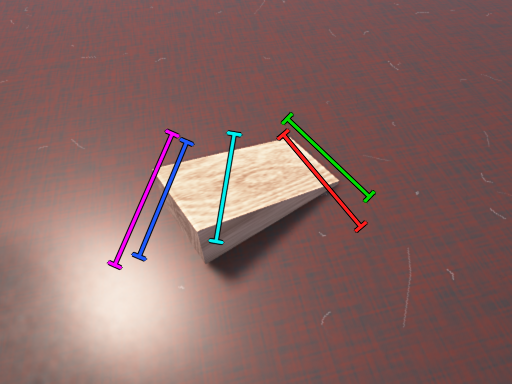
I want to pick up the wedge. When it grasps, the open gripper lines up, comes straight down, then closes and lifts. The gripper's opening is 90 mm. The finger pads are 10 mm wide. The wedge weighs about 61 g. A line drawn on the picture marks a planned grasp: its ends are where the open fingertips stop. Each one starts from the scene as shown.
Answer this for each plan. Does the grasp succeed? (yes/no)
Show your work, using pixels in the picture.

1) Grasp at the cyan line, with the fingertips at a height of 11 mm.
Open fingertips: [216, 241] and [234, 133]
Way in: a finger hits the wedge at [197, 230].
Answer: no

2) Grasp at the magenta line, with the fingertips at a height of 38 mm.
Open fingertips: [114, 265] and [172, 133]
Way in: clear.
Between the pads: nothing. They close 4 mm short of it.
Answer: no
